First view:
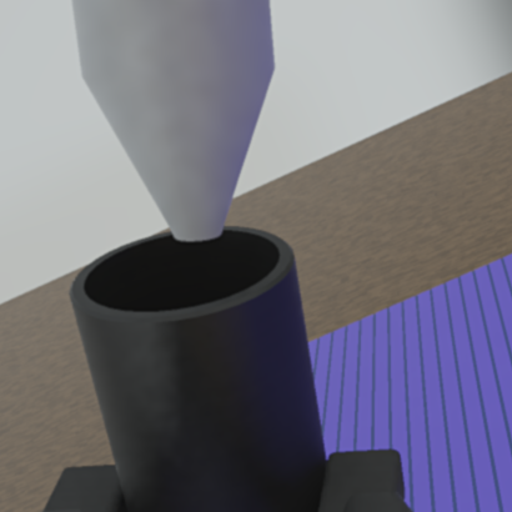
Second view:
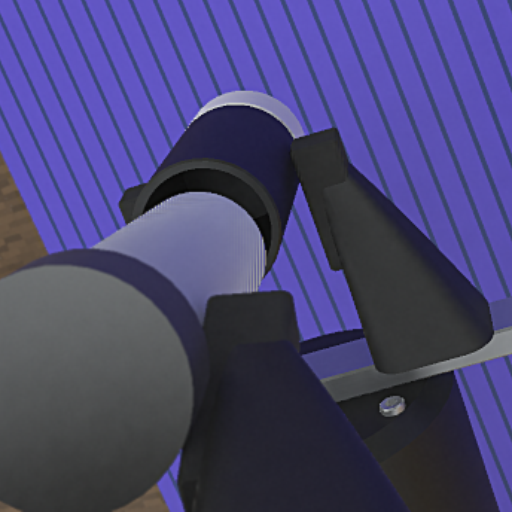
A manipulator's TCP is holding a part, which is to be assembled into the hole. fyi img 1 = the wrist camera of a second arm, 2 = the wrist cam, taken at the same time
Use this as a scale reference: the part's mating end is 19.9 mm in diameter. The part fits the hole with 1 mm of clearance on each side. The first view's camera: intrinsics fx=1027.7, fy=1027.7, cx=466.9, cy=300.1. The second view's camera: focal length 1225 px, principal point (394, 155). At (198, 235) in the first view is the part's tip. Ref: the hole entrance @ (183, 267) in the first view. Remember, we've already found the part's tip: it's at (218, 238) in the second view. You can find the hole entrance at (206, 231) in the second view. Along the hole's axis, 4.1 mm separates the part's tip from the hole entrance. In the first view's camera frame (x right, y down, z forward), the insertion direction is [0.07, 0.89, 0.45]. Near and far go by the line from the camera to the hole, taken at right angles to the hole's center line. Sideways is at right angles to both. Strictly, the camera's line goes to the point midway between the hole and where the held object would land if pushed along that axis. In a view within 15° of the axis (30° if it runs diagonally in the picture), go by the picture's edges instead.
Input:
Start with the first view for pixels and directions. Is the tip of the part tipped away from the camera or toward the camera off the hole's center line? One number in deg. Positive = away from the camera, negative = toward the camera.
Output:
-8

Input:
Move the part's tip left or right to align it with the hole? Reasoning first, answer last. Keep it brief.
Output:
Tip at (198, 235), hole at (183, 267)
Gap along the axis ≈ 4.1 mm
Pushed straight in, it lands at (204, 268)
Its miss has a component of 20.8 px right
Scale that way ≈ 9.05 px/mm
Offset = 20.8 / 9.05 = 2.3 mm
=> left

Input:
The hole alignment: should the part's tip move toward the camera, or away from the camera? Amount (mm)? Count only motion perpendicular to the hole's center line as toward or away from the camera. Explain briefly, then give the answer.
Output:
The first view: tip at (198, 235), hole at (183, 267)
The second view: tip at (218, 238), hole at (206, 231)
Let g be the gap along the axis, d the offset away from the first view's camera, and s the offset to the right in the first view
s ≈ 2.3 mm
In the first view it looks 3.2 mm out along the axis: 0.92 g + 0.39 d = 3.2
In the second view it looks 2.3 mm across the axis (right is positive): -0.88 d + 0.47 s = 2.3
Solving: g = 4.1 mm, d = -1.4 mm
=> 1.4 mm away

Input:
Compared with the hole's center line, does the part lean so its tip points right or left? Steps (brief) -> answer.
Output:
Tip at (198, 235)
20 mm back along its center line: (178, 51)
If it were straight, that would be at (162, 57)
The difference has a component of 17.7 px right
At about 9.85 px/mm, that's 17.7 / 9.85 = 1.8 mm
Its back end leans asin(1.8 / 20) = 5° that way, so its tip points left
=> left
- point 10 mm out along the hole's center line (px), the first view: (165, 185)
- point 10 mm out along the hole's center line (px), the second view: (196, 251)
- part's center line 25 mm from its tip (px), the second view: (190, 266)
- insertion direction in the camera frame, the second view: [0.01, -0.26, 0.97]
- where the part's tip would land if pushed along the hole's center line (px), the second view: (222, 230)
